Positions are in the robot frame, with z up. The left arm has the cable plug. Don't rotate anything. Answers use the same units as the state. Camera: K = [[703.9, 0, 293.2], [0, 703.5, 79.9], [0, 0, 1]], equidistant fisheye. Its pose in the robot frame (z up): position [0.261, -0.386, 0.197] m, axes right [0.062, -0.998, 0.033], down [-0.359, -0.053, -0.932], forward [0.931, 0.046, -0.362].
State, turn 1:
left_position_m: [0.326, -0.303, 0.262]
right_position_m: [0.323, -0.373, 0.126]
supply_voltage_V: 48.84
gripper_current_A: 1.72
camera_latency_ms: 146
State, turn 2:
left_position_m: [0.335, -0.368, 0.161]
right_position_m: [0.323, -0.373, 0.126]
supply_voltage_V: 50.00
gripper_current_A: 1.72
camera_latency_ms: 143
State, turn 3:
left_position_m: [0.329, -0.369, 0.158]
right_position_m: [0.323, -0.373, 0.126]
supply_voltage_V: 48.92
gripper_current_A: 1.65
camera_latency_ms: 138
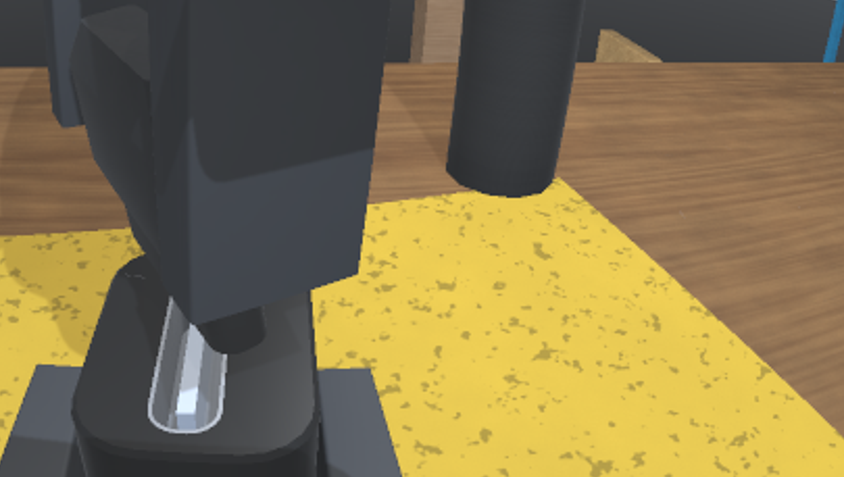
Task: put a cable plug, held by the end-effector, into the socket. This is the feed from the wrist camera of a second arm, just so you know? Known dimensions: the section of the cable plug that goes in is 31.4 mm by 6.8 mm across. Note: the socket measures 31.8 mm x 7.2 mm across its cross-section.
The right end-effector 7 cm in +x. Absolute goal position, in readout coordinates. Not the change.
[0.393, -0.373, 0.126]
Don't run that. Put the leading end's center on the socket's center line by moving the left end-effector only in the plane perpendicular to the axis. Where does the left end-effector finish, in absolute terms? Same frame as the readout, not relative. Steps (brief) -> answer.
Now at [0.329, -0.369, 0.158]
Move by [-0.005, -0.001, 0.000]
x: 0.329 - 0.005 = 0.324
y: -0.369 - 0.001 = -0.370
z: 0.158 + 0.000 = 0.158
So: [0.324, -0.370, 0.158]
